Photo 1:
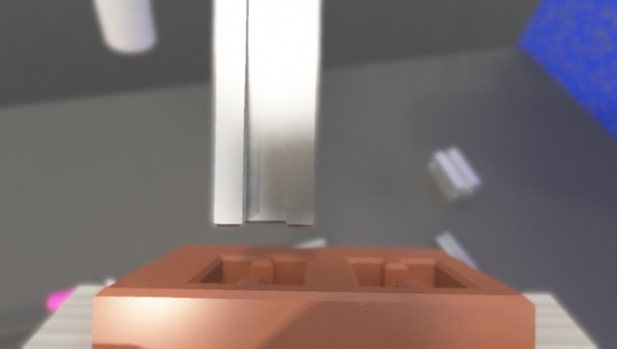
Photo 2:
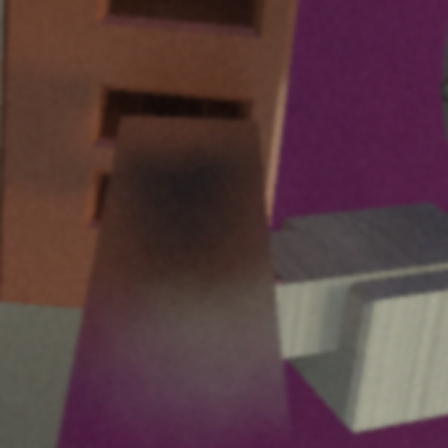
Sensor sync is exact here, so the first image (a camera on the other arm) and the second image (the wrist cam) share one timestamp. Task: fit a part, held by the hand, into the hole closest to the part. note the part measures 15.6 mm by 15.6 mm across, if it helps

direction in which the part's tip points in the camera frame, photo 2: [0.02, -0.39, 0.92]
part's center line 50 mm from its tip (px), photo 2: (176, 430)
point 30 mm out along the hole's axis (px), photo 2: (158, 277)
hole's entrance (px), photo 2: (167, 164)
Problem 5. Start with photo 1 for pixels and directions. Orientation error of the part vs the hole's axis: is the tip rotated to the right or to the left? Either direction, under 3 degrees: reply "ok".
ok
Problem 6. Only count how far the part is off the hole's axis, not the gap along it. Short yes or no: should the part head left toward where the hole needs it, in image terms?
Yes
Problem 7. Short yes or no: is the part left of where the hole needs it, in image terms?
No
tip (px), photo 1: (267, 221)
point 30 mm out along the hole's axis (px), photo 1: (260, 108)
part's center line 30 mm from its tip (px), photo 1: (270, 55)
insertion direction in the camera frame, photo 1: [-0.01, 1.00, -0.01]
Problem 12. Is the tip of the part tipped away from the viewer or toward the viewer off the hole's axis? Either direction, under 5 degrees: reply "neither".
neither
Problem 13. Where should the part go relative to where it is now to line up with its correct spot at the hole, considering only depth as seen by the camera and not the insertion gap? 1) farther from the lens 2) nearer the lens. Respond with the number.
1
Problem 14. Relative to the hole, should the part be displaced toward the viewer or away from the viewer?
Away from the viewer
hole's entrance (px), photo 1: (257, 267)
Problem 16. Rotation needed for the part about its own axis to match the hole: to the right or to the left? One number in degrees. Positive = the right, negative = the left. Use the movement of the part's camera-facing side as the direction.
-3.1
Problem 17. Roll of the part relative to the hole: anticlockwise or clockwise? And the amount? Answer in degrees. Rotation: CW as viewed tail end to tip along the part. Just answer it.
anticlockwise, 3.1 degrees
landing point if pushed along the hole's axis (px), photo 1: (267, 271)
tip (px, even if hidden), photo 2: (187, 179)
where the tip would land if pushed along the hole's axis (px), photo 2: (189, 150)
